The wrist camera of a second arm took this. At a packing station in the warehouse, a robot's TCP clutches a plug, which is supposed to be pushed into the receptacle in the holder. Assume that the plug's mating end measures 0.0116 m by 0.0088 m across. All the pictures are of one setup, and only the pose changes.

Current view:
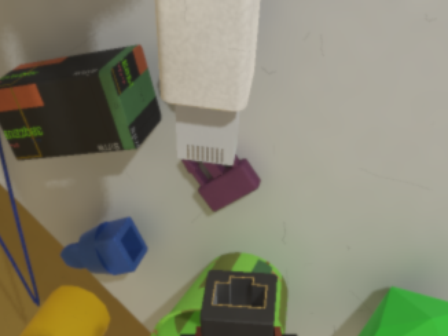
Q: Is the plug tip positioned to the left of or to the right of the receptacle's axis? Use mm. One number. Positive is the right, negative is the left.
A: -7
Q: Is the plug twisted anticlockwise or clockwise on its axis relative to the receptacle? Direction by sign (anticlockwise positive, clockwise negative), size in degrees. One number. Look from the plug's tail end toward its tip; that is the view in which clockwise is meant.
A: -2
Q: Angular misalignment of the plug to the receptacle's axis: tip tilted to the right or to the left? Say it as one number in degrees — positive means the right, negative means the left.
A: -3
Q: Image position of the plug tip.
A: [207, 152]

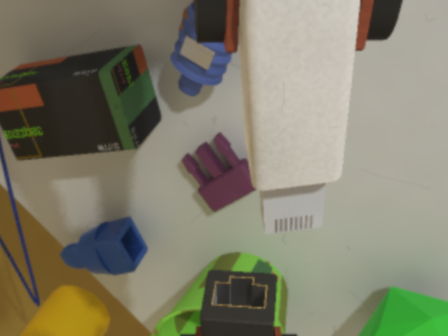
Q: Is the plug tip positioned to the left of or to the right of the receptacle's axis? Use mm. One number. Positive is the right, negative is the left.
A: 10
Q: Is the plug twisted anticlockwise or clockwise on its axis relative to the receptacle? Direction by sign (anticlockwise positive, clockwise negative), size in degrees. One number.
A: 11
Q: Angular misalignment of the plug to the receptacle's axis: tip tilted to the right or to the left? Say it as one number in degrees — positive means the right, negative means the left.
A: 4
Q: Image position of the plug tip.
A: [290, 219]
